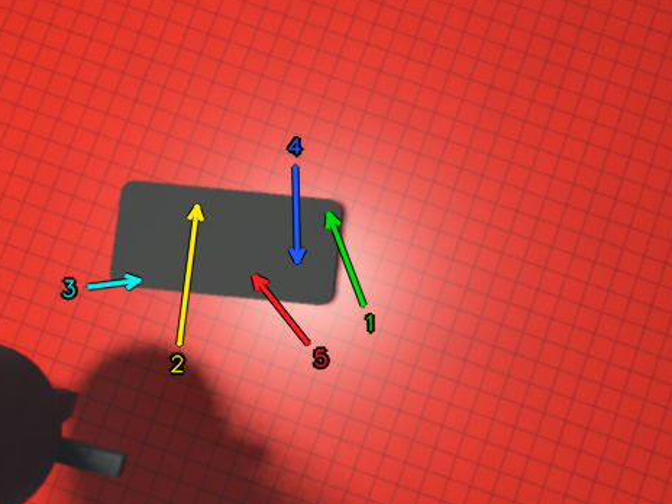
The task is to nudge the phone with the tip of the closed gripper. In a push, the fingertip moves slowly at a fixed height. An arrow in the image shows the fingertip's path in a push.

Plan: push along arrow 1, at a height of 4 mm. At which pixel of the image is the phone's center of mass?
[228, 242]

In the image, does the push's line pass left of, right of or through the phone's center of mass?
Right of it

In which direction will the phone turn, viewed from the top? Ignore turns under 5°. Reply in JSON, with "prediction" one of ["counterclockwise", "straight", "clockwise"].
{"prediction": "counterclockwise"}
